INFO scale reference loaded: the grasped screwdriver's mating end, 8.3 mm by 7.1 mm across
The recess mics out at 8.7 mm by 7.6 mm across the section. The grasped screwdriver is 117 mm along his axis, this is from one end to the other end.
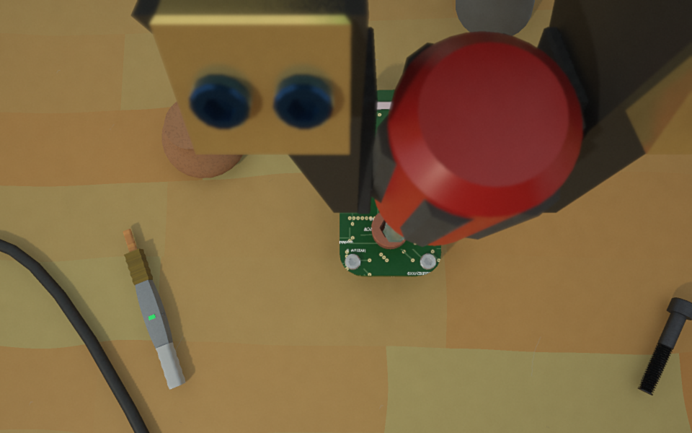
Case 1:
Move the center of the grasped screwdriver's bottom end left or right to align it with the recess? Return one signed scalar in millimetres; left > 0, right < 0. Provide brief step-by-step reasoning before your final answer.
Leading end at (394, 231), recess at (390, 227)
Gap along the axis ≈ 19.5 mm
Pushed straight in, it lands at (393, 237)
Its miss has a component of 2.2 px right
Scale that way ≈ 2.61 px/mm
Offset = 2.2 / 2.61 = 0.8 mm
Final answer: 0.8
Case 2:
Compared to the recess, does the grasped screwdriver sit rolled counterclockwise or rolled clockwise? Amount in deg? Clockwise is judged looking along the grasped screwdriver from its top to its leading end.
0 degrees
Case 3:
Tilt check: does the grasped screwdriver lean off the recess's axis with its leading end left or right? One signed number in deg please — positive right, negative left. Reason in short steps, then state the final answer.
Leading end at (394, 231)
50 mm back along its center line: (414, 208)
If it were straight, that would be at (400, 208)
The difference has a component of 13.3 px right
At about 4.08 px/mm, that's 13.3 / 4.08 = 3.3 mm
Its top leans asin(3.3 / 50) = 4° that way, so its leading end points left
Final answer: -4
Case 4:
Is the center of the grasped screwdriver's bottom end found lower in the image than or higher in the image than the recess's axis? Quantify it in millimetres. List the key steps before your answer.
Leading end at (394, 231), recess at (390, 227)
Gap along the axis ≈ 19.5 mm
Pushed straight in, it lands at (393, 237)
Its miss has a component of 9.9 px down in the image
Scale that way ≈ 2.58 px/mm
Offset = 9.9 / 2.58 = 3.8 mm
Final answer: Lower, 3.8 mm
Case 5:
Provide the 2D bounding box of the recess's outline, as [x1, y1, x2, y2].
[380, 217, 401, 237]
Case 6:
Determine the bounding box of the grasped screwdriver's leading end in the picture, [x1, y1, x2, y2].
[384, 223, 404, 240]
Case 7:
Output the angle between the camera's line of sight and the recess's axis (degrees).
7 degrees
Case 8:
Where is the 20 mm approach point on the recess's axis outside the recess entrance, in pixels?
(392, 220)
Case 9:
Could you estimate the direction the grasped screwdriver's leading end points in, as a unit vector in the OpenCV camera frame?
[0.00, 0.15, 0.99]
